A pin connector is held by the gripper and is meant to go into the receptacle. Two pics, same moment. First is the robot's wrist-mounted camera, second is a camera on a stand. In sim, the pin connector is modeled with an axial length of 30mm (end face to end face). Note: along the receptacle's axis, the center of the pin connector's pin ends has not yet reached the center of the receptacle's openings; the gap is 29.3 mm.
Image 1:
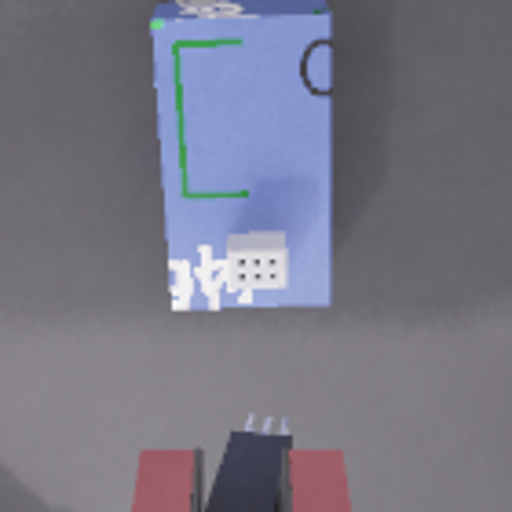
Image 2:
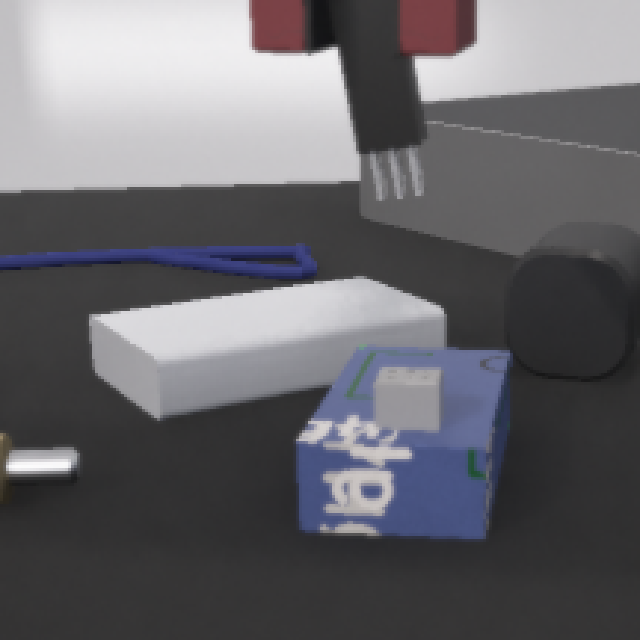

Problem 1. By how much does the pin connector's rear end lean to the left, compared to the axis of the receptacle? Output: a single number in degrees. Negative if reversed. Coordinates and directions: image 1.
10.0
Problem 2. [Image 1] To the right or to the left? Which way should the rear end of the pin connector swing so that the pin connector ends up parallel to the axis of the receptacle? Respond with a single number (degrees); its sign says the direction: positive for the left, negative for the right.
-10.0
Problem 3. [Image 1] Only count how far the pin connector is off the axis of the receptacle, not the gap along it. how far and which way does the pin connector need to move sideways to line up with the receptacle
1 mm left
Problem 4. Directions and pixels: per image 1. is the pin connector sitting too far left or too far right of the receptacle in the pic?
too far right
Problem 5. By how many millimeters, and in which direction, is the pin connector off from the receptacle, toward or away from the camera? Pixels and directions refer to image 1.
12 mm away from the camera
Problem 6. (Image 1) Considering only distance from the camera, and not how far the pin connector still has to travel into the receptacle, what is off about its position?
It is too far from the camera
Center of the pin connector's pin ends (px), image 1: (269, 425)
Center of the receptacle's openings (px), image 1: (257, 270)
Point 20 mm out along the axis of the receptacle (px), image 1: (259, 323)
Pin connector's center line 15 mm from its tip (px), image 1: (252, 484)
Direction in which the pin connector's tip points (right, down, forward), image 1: [0.17, -0.46, 0.87]
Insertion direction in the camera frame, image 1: [0.00, -0.46, 0.89]
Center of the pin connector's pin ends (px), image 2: (402, 195)
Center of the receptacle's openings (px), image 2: (409, 374)
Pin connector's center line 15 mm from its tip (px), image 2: (381, 83)
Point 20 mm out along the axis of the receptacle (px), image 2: (408, 244)
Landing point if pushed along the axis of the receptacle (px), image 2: (404, 400)
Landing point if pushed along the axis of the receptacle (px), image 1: (265, 334)
